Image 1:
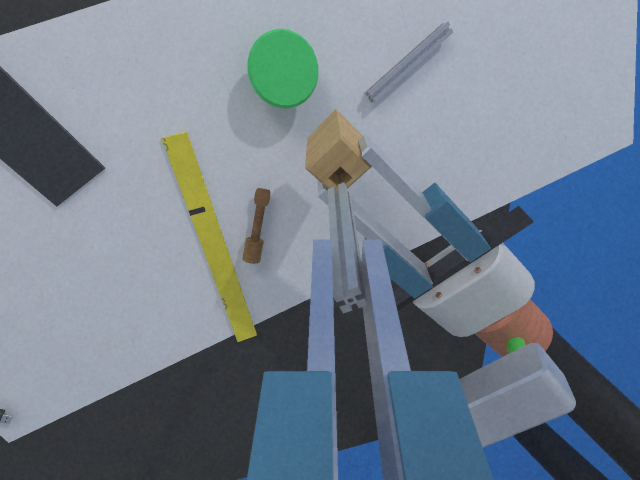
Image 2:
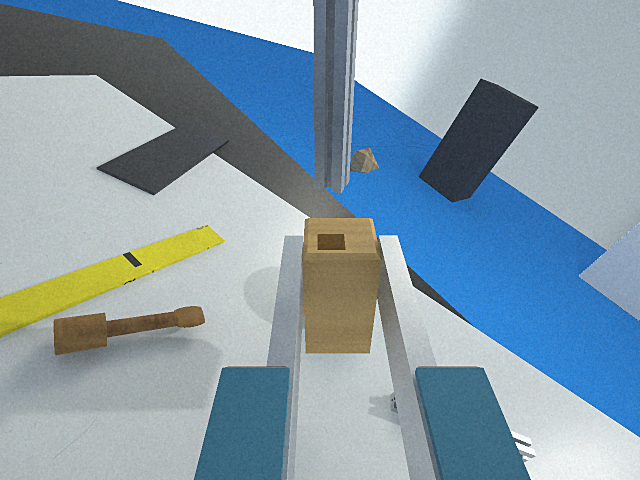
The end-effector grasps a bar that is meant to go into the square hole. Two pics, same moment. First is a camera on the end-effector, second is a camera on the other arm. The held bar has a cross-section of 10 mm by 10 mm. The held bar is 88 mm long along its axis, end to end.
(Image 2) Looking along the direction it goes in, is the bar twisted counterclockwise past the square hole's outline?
No.
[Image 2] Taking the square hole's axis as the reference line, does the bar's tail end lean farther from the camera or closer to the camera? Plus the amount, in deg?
1° farther
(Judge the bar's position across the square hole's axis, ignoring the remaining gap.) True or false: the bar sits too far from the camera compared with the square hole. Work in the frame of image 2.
True
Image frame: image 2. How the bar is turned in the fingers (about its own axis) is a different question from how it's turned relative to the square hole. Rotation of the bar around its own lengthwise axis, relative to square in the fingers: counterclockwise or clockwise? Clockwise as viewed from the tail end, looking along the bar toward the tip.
counterclockwise
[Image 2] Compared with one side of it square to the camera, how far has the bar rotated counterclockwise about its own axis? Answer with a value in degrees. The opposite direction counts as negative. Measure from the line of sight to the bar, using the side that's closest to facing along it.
-18
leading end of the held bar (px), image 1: (339, 192)
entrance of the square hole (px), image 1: (340, 178)
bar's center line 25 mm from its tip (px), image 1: (341, 214)
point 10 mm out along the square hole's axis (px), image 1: (341, 184)
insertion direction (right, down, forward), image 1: [-0.01, -0.57, 0.82]
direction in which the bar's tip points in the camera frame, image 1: [0.00, -0.56, 0.83]
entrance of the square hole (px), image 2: (331, 241)
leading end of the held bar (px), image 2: (332, 185)
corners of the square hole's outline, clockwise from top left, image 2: (317, 233), (344, 233), (345, 249), (317, 249)
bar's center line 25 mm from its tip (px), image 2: (333, 116)
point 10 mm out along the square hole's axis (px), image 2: (331, 220)
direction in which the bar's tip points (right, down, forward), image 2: [0.00, 0.82, 0.57]
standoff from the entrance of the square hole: 24 mm
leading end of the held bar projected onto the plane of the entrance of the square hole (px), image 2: (331, 238)
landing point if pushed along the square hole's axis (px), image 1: (337, 175)
